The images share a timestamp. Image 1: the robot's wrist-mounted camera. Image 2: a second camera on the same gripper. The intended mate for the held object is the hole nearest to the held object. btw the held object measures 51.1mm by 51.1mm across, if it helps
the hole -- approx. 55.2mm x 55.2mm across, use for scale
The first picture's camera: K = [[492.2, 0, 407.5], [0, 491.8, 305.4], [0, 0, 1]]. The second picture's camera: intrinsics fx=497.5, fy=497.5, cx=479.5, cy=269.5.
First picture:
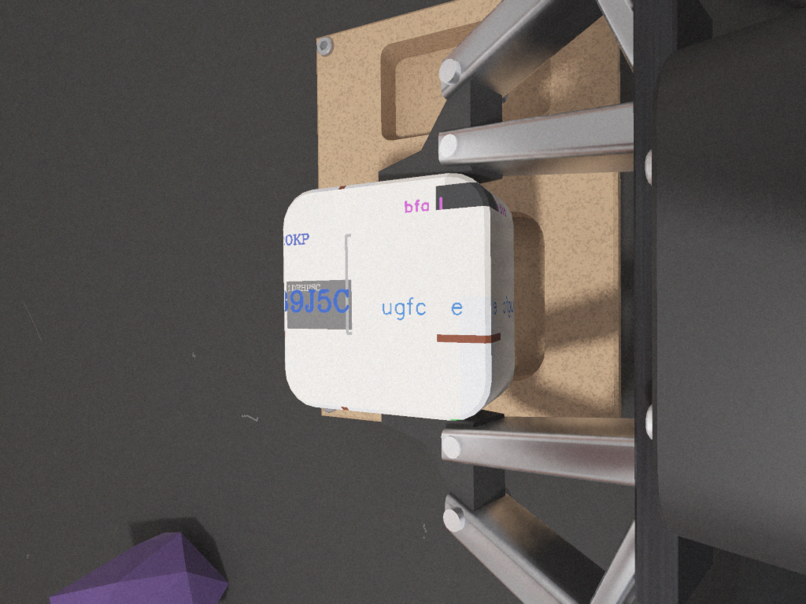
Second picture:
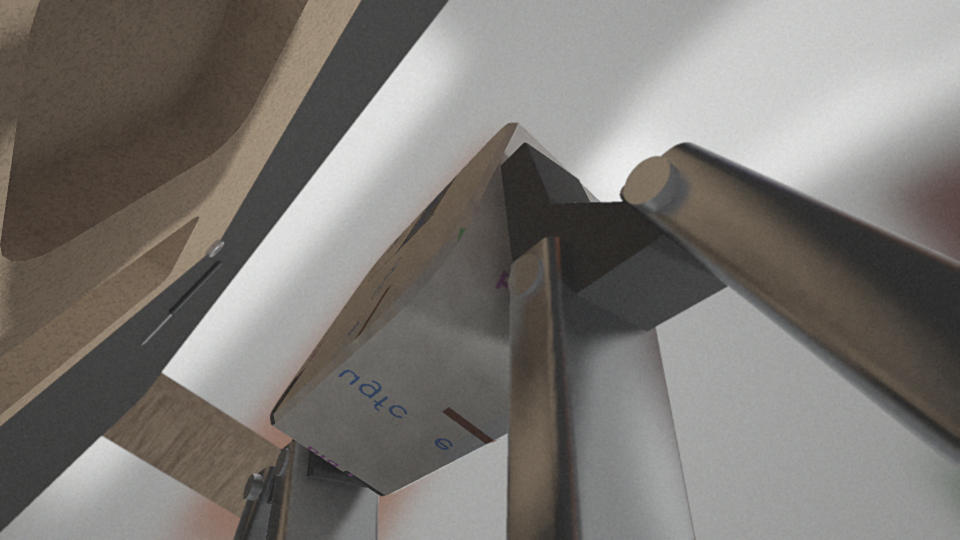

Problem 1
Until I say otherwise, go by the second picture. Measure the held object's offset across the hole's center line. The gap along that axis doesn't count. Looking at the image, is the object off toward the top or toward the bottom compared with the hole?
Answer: It's off toward the bottom of the image.

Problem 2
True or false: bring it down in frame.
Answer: False

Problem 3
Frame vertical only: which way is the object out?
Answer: Toward the bottom

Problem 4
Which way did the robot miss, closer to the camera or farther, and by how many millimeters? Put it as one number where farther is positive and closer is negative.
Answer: -1.2 mm
